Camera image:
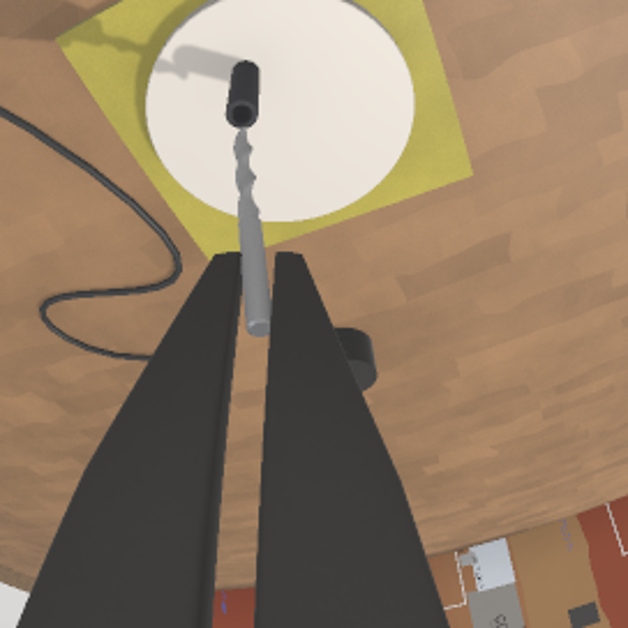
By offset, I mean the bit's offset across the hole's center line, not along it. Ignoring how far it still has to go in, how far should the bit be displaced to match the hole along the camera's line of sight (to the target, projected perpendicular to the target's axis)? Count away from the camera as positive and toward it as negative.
-5.0 mm
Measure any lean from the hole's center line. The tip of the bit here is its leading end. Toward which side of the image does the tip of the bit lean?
Left
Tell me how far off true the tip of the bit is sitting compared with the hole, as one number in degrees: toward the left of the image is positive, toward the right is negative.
4.8°
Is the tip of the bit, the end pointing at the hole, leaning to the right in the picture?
No
